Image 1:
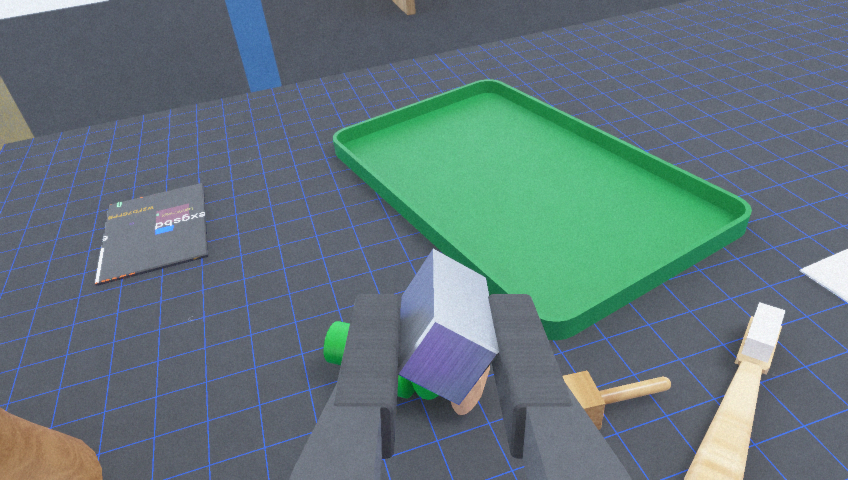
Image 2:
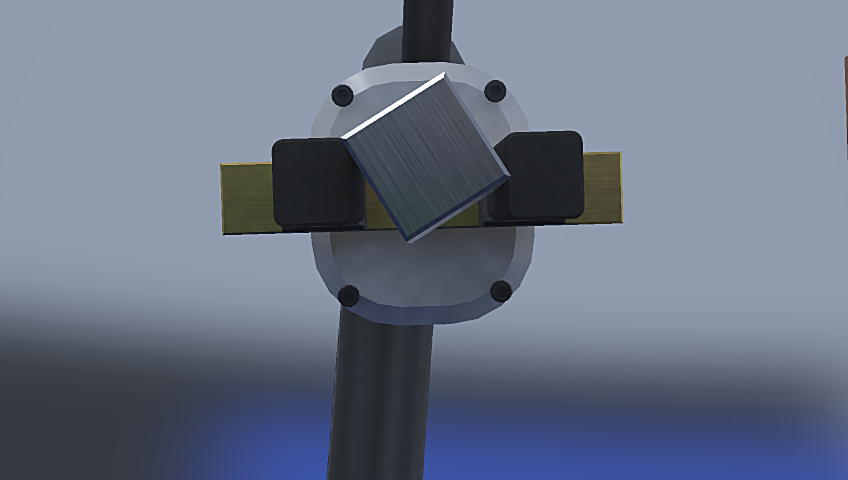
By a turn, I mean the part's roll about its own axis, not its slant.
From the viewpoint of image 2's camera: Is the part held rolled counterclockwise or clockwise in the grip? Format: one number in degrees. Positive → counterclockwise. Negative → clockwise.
30.6
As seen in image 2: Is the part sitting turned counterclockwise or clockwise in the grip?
Counterclockwise
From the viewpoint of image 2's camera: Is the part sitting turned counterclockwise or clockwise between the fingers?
Counterclockwise
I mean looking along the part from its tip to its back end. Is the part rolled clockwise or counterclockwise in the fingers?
Counterclockwise
